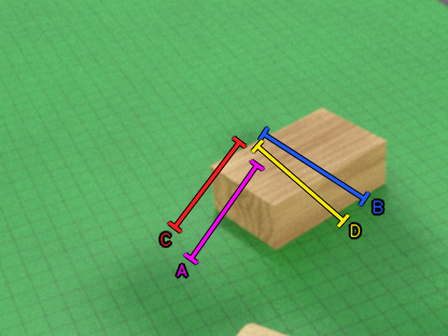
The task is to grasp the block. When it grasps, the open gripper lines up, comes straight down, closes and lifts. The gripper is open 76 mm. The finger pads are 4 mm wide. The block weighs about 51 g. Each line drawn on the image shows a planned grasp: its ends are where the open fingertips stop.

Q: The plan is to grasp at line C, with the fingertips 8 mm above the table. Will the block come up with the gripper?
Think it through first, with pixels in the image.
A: Open fingertips: (174, 227) and (239, 142)
Way in: clear.
Between the pads: nothing. They close 5 mm to the side of it.
Answer: No
